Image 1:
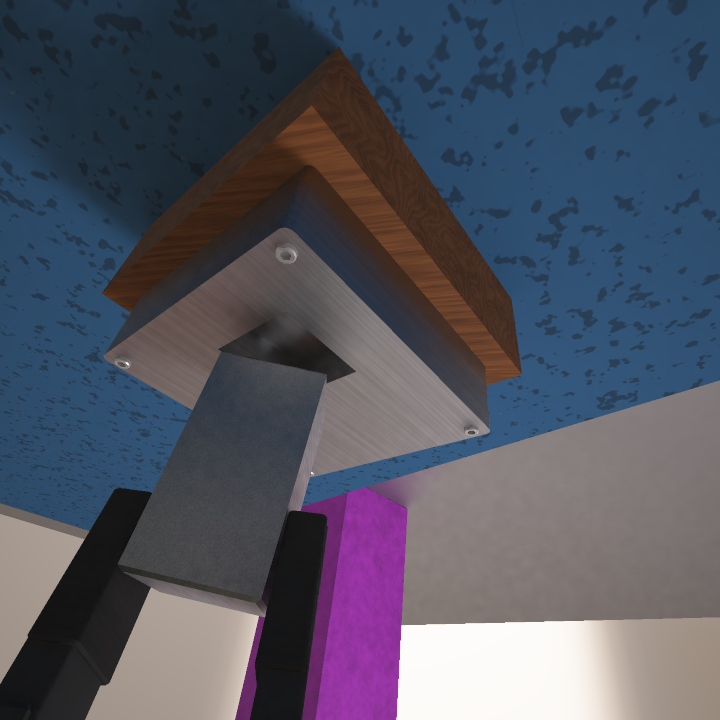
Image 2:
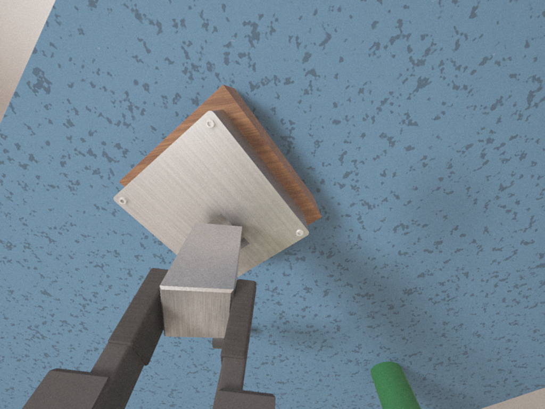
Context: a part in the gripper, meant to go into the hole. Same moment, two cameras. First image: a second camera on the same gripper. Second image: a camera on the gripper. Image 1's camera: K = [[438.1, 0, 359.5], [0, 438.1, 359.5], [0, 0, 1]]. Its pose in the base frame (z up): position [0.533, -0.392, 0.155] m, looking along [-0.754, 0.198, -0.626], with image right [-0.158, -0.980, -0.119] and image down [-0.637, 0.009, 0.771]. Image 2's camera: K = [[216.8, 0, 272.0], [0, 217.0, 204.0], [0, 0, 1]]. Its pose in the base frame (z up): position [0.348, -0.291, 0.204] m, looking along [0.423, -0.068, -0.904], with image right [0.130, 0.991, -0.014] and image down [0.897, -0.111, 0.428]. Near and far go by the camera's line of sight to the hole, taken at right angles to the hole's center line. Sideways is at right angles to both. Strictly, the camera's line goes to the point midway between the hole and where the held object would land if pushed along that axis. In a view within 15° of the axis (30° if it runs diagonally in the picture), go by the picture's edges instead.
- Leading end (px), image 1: (277, 389)
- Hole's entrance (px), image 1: (287, 360)
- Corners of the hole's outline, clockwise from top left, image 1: (217, 349), (285, 311), (356, 371), (288, 398)
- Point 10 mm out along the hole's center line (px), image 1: (279, 386)
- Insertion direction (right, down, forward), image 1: [0.12, -0.77, 0.63]
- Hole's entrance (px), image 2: (219, 239)
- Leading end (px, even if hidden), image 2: (218, 243)
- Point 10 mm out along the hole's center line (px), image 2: (216, 248)
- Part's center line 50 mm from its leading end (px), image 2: (200, 301)
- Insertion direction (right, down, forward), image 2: [0.01, -0.43, 0.90]
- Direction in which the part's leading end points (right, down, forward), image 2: [-0.06, -0.39, 0.92]
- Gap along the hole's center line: 9 mm
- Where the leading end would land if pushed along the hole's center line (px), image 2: (221, 236)
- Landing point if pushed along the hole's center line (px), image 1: (284, 366)
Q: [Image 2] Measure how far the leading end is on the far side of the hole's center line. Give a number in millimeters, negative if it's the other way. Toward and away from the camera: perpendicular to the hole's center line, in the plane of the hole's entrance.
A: -4
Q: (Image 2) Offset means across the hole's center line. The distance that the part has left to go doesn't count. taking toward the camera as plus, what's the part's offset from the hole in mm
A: +4 mm
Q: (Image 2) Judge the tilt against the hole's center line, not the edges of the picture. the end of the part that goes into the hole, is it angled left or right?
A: left
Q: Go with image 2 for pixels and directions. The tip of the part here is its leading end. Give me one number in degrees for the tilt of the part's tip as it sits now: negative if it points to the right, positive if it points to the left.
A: +3°
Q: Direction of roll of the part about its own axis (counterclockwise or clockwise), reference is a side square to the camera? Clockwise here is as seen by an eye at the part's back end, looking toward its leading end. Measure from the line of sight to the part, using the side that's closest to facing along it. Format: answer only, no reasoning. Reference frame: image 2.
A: Counterclockwise
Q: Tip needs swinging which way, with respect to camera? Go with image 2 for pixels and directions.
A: Toward the camera.
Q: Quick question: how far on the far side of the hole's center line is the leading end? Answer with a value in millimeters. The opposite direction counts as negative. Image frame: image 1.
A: 4
